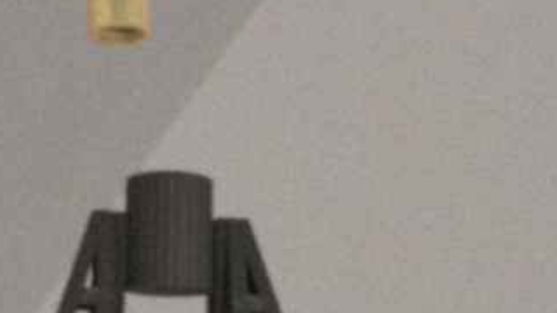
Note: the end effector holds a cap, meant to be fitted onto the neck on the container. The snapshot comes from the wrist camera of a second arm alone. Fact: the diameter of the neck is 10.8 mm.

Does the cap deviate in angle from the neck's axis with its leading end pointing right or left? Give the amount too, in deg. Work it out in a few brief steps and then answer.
Leading end at (169, 181)
20 mm back along its center line: (167, 291)
If it were straight, that would be at (175, 292)
The difference has a component of 8.5 px left
At about 5.66 px/mm, that's 8.5 / 5.66 = 1.5 mm
Its rear end leans asin(1.5 / 20) = 4° that way, so its leading end points right
Answer: 4° right
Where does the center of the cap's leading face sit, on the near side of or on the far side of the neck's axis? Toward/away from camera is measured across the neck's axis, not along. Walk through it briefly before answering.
Leading end at (169, 181), neck at (118, 35)
Gap along the axis ≈ 24.2 mm
Pushed straight on, it lands at (162, 54)
Its miss has a component of 21.4 px to the far side
Scale that way ≈ 1.77 px/mm
Offset = 21.4 / 1.77 = 12.1 mm
Answer: Far side
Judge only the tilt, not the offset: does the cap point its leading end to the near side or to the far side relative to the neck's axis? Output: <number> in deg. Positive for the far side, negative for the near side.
5
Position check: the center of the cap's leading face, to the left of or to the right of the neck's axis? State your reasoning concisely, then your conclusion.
Leading end at (169, 181), neck at (118, 35)
Gap along the axis ≈ 24.2 mm
Pushed straight on, it lands at (162, 54)
Its miss has a component of 42.9 px right
Scale that way ≈ 5.54 px/mm
Offset = 42.9 / 5.54 = 7.7 mm
Answer: Right
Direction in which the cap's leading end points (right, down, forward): [0.03, -0.96, 0.27]
